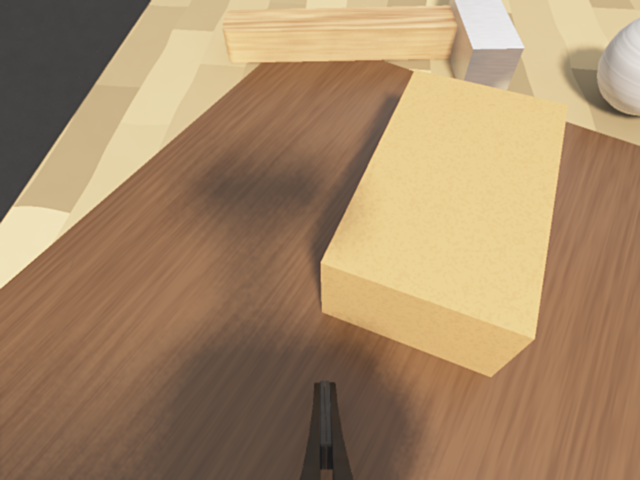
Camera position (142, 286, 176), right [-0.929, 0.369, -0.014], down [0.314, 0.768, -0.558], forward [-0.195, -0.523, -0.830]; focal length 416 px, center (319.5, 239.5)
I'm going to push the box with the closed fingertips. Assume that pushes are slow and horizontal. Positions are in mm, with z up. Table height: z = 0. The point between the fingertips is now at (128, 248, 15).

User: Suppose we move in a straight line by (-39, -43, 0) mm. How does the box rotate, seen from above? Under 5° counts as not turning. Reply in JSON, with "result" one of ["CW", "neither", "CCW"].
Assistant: {"result": "CW"}

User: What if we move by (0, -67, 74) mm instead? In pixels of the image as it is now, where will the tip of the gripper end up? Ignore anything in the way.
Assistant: (243, 123)
